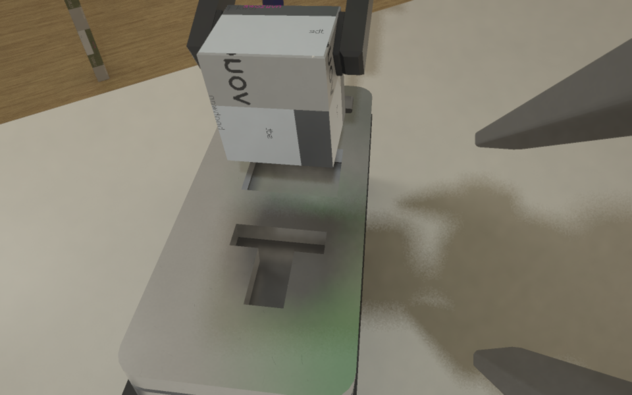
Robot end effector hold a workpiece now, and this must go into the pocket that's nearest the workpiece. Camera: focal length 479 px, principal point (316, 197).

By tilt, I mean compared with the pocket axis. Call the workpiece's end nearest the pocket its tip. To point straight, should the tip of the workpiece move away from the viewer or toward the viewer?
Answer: toward

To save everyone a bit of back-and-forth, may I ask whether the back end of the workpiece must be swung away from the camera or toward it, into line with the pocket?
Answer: Away

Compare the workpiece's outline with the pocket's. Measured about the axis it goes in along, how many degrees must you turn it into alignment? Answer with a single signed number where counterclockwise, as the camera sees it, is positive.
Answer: +3.9 degrees

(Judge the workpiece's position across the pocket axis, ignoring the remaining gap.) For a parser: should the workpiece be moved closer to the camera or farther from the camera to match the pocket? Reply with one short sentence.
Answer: It should be moved farther from the camera.

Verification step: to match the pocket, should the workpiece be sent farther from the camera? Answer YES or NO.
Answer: YES

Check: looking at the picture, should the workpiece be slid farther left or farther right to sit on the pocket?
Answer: Farther right

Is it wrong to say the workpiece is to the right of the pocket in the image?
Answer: Yes

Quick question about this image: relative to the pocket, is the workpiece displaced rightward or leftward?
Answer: It's displaced leftward.

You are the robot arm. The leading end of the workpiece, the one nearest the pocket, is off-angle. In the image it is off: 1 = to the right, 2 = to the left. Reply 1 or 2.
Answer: 1

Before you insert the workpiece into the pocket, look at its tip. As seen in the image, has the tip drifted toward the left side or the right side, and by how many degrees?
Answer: The right side, 5.0 degrees
